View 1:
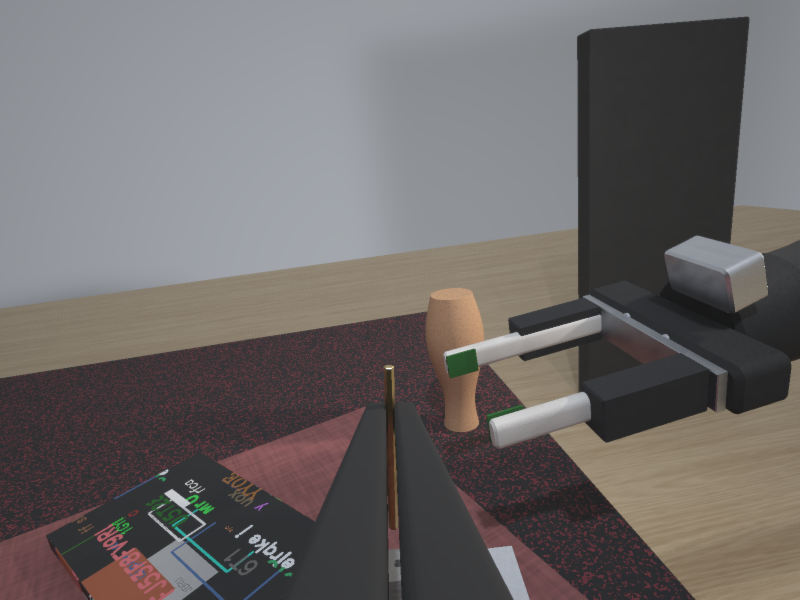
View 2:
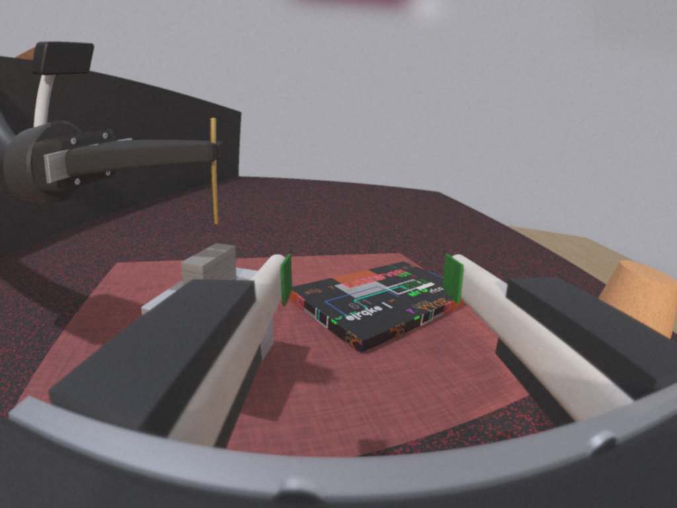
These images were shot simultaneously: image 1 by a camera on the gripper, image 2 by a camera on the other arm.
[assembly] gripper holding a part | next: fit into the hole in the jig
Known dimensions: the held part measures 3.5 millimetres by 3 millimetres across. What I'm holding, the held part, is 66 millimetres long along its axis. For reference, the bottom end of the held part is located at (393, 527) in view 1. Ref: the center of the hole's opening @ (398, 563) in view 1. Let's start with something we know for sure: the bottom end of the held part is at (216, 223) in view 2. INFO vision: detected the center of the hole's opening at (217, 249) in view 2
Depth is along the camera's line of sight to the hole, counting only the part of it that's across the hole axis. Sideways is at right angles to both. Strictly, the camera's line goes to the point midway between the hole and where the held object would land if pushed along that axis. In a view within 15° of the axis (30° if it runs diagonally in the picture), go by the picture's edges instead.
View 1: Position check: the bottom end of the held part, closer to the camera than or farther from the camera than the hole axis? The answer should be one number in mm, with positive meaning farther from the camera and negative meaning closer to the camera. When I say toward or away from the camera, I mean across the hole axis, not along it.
-0.5

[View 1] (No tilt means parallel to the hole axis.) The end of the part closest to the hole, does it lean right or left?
It leans left.

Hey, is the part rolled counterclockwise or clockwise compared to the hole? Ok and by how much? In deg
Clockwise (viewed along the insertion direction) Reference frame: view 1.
Hard to tell from this view: somewhere between 11 deg clockwise and 21 deg counterclockwise. A closer look or another angle would help.

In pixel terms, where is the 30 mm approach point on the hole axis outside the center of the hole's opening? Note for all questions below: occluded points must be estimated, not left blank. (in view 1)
(389, 498)

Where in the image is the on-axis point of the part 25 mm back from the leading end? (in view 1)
(391, 470)

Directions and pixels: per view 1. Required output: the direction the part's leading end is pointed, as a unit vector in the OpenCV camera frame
[0.02, 0.96, 0.28]

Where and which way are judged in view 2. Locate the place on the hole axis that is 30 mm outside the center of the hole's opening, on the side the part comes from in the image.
(216, 203)

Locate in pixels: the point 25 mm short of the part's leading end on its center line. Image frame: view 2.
(213, 184)

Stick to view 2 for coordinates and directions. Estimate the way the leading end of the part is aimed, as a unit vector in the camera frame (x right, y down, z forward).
[-0.06, 0.92, 0.40]

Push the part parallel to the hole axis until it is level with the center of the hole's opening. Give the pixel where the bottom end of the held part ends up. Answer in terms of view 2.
(216, 249)

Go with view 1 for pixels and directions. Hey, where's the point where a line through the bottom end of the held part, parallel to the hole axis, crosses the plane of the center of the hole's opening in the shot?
(398, 564)
